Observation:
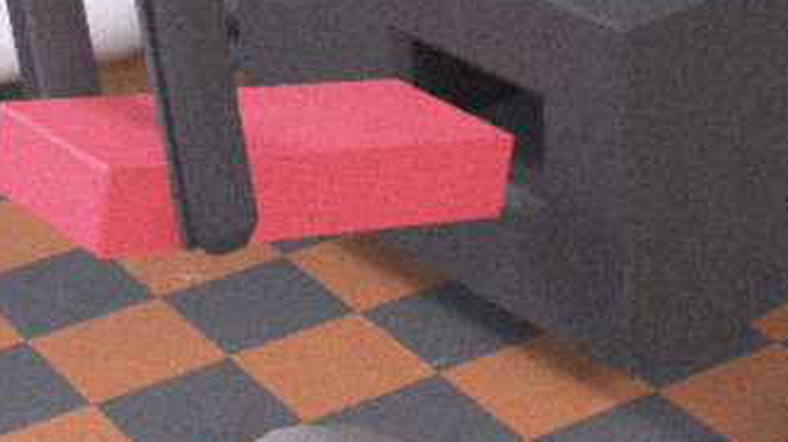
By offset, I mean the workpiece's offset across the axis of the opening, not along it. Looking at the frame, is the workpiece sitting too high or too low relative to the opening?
Too low
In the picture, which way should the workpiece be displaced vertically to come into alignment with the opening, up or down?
Up
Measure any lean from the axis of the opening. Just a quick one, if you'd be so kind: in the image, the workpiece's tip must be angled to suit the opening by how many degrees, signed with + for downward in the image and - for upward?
-13°
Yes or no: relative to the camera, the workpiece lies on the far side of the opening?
No
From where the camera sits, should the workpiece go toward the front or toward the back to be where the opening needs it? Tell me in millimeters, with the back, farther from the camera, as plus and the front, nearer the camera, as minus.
+2.5 mm
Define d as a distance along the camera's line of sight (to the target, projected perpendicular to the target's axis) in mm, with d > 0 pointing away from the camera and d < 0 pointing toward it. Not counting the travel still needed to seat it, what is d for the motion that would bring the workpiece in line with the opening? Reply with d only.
2.5
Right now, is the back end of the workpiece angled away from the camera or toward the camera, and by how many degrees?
Toward the camera, 8 degrees
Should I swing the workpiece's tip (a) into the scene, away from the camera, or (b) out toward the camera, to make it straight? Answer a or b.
b
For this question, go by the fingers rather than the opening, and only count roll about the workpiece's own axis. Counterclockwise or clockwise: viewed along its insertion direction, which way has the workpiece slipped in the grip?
It has slipped clockwise in the grip.
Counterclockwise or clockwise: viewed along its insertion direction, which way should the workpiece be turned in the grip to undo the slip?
It should be turned counterclockwise in the grip.
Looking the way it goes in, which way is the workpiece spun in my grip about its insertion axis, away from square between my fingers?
Clockwise
